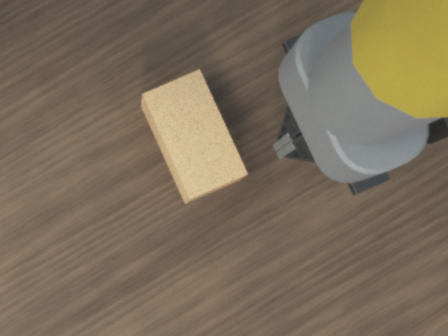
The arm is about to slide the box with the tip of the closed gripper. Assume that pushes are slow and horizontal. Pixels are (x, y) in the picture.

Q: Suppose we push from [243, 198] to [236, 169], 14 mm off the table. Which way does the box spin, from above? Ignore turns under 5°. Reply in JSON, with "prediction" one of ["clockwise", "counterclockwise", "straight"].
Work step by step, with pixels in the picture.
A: In the picture, it goes mostly up.
The center of mass is at [192, 138].
The push's line passes right of the center of mass.
Pushing up, right of the center of mass, turns it counterclockwise.
Answer: {"prediction": "counterclockwise"}
